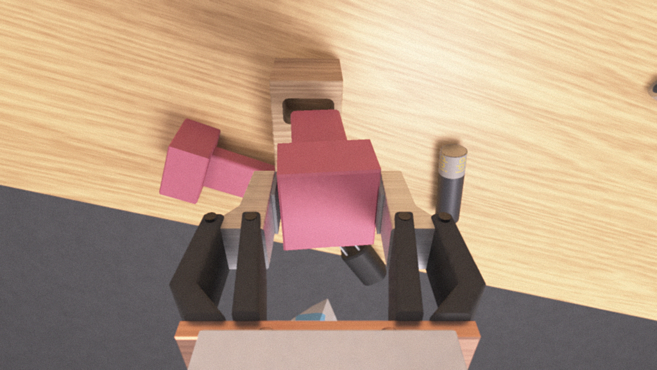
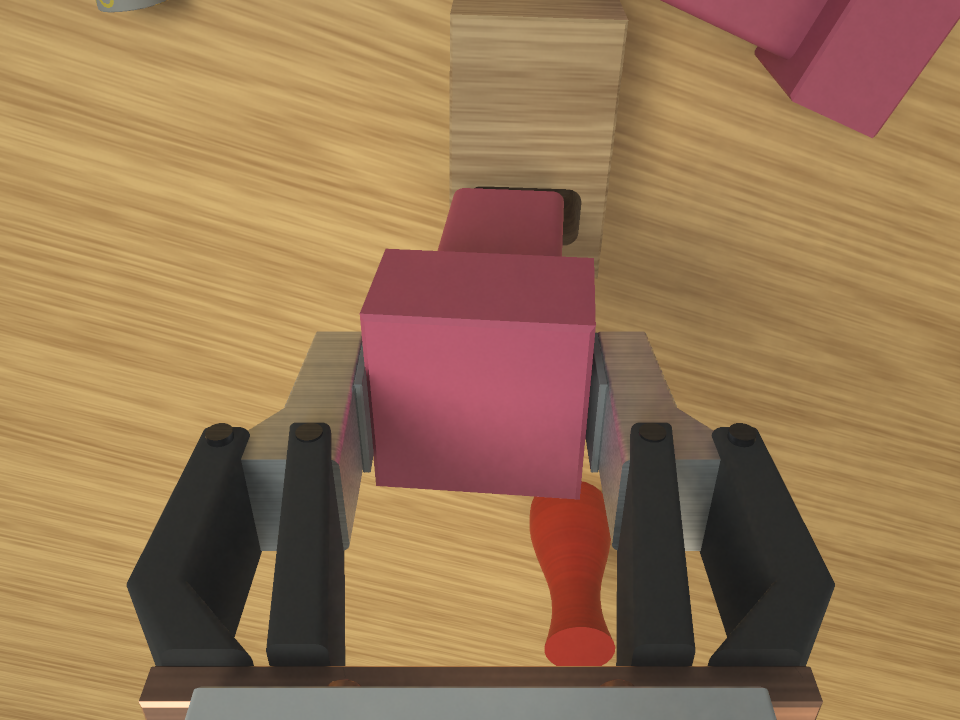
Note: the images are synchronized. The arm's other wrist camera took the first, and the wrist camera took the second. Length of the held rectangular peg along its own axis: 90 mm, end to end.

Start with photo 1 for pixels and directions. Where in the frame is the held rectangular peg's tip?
(315, 121)
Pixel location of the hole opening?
(308, 111)
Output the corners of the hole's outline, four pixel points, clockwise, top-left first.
(282, 98), (334, 98), (333, 124), (283, 124)
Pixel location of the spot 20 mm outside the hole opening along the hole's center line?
(308, 126)
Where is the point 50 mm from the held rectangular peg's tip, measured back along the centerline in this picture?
(322, 164)
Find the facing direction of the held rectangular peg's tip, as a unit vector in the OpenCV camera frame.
[-0.09, -0.58, 0.81]
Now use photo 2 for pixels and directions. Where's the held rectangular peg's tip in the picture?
(507, 216)
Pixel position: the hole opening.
(523, 216)
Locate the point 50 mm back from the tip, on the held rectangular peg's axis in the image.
(493, 309)
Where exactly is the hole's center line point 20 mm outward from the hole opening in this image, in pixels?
(523, 249)
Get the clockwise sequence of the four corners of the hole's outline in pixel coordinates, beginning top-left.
(467, 185), (582, 189), (577, 246), (466, 242)
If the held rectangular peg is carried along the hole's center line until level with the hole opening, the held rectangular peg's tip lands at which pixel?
(508, 205)
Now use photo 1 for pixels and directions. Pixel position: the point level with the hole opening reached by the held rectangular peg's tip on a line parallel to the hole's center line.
(315, 116)
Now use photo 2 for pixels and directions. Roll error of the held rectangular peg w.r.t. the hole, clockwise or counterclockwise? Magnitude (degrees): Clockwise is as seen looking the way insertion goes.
counterclockwise, 1°
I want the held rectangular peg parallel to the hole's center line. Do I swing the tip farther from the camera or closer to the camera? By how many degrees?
0°
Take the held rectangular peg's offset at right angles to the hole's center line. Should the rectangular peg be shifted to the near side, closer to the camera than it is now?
No
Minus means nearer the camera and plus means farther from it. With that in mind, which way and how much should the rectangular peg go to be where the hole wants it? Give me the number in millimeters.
+3.7 mm
